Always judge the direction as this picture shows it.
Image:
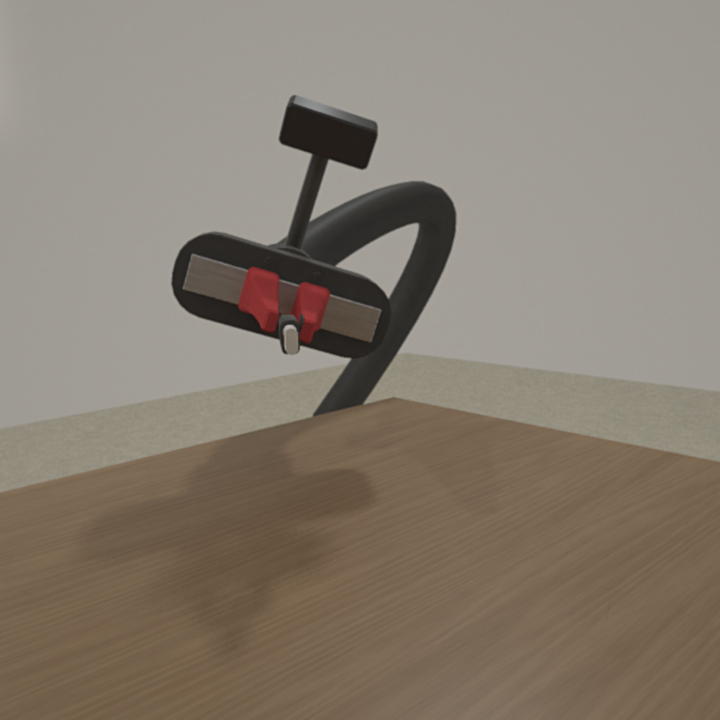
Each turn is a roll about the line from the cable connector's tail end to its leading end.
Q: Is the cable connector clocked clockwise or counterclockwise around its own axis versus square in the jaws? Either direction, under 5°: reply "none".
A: counterclockwise

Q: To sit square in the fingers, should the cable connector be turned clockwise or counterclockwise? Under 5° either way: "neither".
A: clockwise
